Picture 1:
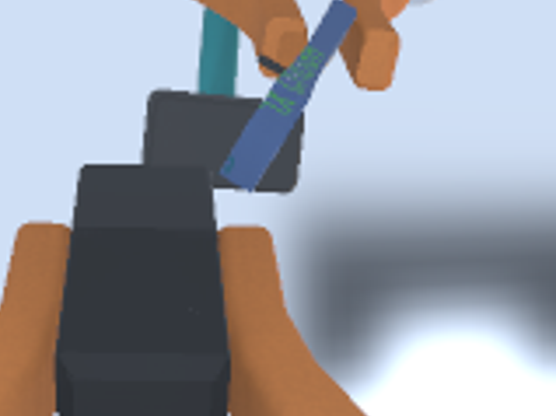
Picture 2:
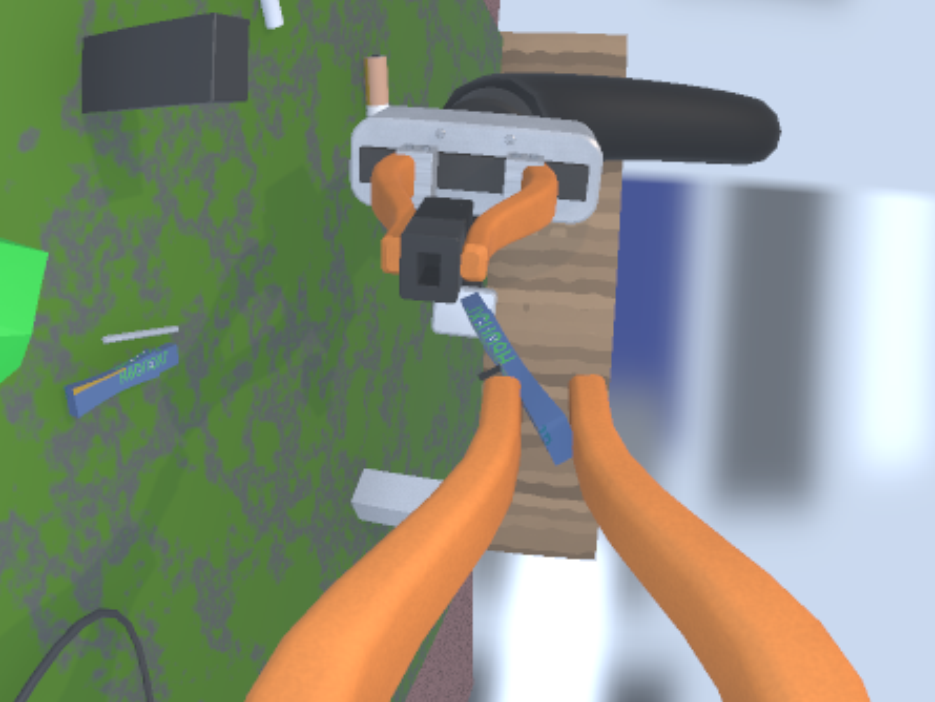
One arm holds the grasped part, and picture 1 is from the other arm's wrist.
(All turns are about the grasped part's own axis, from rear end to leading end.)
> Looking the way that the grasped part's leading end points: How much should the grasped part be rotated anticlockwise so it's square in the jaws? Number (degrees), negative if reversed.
-17.7
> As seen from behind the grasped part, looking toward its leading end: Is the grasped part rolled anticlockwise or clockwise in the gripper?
anticlockwise
